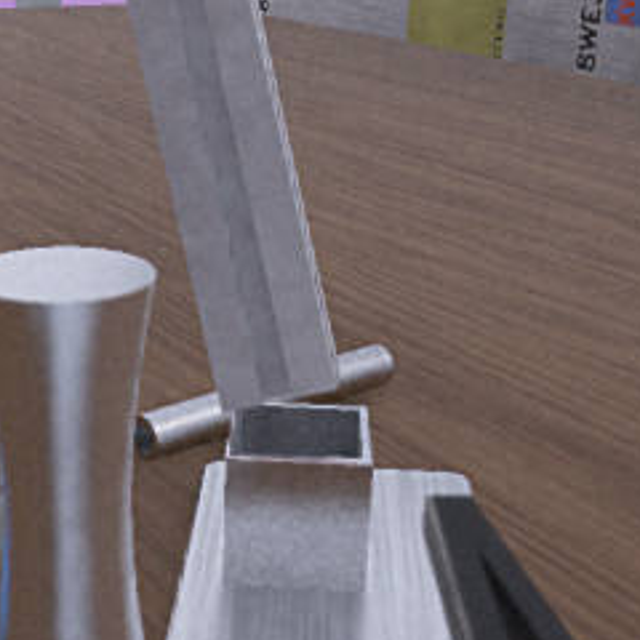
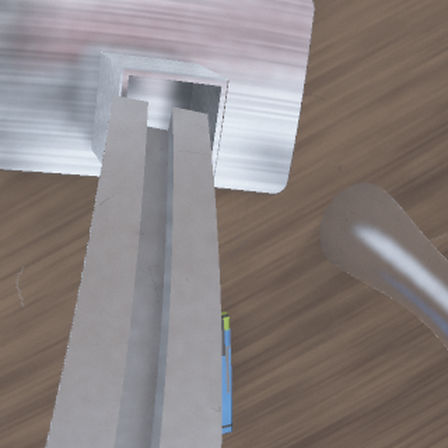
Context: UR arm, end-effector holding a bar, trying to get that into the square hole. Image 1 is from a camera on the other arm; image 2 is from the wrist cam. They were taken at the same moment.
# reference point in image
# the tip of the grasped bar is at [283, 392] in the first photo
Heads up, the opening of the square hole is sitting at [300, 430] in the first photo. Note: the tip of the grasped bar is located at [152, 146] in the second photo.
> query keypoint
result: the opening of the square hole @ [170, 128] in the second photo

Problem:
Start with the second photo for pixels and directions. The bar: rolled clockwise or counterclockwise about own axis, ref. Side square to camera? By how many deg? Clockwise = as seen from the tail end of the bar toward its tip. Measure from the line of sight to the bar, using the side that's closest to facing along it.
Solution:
8° clockwise

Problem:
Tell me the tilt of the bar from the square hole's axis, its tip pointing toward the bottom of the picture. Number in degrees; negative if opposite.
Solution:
-15

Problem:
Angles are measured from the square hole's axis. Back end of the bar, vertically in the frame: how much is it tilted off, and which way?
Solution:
15°, down

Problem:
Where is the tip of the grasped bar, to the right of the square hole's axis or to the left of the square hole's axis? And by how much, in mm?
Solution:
5 mm left

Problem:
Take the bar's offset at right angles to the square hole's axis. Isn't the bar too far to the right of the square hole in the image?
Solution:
No

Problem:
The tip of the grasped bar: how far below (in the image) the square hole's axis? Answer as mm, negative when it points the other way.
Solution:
3

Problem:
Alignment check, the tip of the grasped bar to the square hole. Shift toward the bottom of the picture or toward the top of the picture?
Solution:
up

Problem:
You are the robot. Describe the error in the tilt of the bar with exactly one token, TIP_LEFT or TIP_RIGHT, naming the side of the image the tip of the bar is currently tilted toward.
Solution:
TIP_RIGHT

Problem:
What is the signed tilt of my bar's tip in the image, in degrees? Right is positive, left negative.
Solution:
13°
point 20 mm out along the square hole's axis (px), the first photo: [305, 322]
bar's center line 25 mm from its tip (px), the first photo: [252, 254]
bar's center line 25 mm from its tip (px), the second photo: [148, 208]
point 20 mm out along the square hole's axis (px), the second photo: [197, 151]
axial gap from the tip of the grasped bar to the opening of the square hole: 5 mm
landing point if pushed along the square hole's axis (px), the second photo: [146, 140]
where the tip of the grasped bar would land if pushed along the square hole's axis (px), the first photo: [282, 418]
